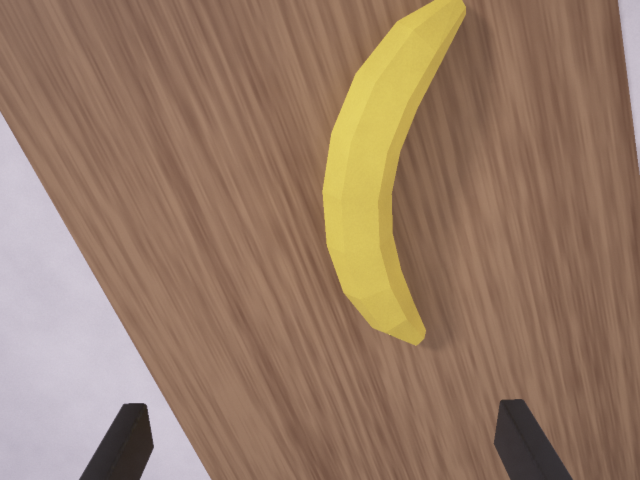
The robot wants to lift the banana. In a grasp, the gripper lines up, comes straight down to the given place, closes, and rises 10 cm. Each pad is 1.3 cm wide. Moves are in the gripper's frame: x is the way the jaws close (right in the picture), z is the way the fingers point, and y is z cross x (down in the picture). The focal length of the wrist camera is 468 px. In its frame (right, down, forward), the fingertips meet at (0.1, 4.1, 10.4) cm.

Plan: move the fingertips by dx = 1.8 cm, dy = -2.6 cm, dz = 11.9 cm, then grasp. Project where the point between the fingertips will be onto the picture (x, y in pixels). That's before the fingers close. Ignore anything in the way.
(361, 185)

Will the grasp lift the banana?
Yes
